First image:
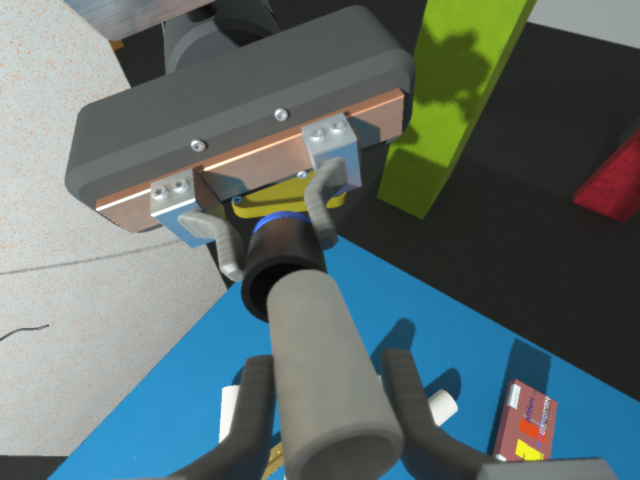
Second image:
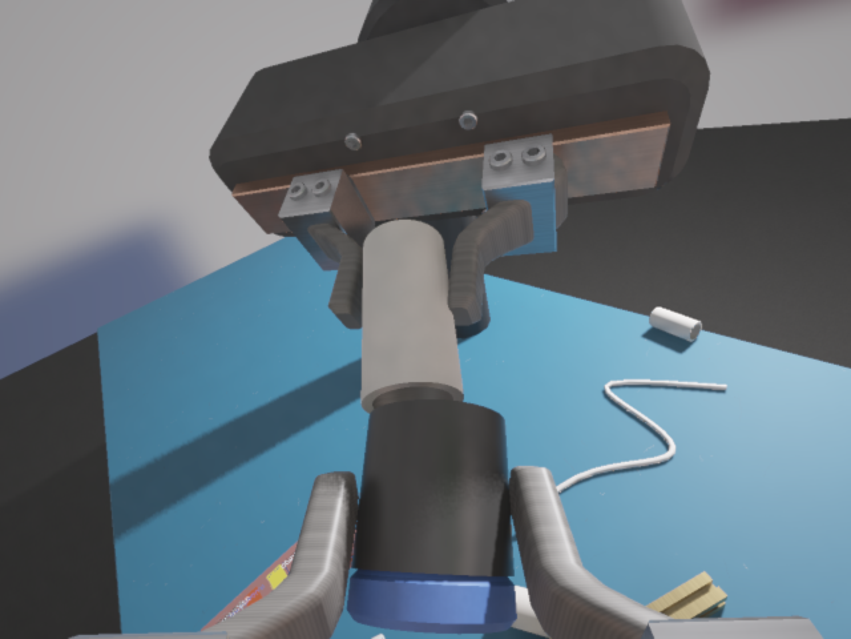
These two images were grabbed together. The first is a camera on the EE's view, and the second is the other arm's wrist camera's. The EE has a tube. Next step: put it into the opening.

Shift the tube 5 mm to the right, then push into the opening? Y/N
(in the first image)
No. That move goes the wrong way. Swing the tube's tail end 7° to the left, pivoting on its tip. Shift the tube 5 mm to the left. Then guide it straight in.

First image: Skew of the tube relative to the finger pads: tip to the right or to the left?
left

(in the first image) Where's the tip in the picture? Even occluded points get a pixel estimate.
(304,300)

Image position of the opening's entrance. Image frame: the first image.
(286,293)

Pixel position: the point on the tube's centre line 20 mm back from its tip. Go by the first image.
(318,352)

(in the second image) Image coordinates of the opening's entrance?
(436,422)

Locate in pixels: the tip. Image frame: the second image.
(413,403)

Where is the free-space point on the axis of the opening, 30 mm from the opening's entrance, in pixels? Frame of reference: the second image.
(440,301)

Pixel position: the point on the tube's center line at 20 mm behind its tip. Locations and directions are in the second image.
(408,324)

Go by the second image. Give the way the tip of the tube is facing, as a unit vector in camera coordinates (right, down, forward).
[0.08, 0.83, -0.55]

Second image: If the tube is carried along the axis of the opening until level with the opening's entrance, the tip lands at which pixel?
(411,423)

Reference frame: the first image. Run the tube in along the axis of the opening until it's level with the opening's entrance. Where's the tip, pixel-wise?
(303,291)

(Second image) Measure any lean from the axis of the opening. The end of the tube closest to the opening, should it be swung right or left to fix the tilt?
It should be swung left.
